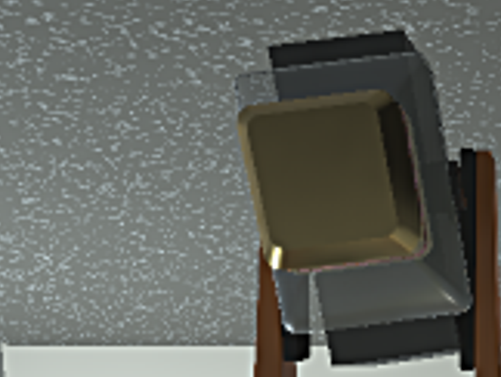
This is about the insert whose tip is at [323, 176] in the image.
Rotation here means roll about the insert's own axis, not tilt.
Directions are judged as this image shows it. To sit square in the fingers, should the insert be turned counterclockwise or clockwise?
clockwise
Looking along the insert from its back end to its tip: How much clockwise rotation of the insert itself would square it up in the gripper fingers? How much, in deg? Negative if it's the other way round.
-11
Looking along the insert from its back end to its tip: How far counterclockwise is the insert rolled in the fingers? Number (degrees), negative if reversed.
-11
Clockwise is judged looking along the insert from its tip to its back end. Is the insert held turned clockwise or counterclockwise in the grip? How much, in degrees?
11 degrees counterclockwise
